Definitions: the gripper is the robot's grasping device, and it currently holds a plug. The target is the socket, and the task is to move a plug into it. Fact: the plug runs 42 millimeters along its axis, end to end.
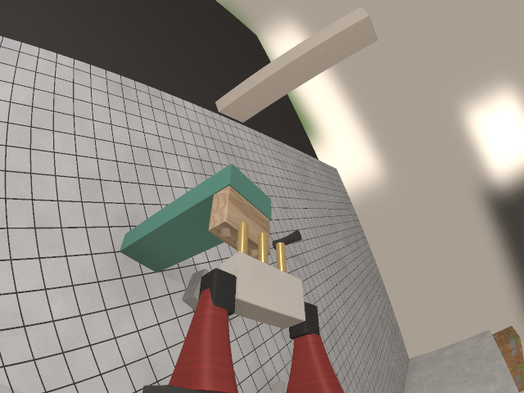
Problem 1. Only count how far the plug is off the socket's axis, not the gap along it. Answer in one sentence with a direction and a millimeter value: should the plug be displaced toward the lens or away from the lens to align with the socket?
It should be displaced 9.2 mm away from the lens.
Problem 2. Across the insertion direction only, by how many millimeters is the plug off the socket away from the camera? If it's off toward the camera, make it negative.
-9.2 mm
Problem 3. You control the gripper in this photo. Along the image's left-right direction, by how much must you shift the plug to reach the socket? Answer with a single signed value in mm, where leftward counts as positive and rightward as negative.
+10.9 mm
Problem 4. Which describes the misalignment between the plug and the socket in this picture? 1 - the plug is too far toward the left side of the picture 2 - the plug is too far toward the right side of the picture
2
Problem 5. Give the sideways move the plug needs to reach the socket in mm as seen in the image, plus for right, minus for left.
-10.9 mm
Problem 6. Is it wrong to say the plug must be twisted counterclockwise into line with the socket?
Yes
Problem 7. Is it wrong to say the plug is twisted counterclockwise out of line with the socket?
No
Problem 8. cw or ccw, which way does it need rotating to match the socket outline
cw
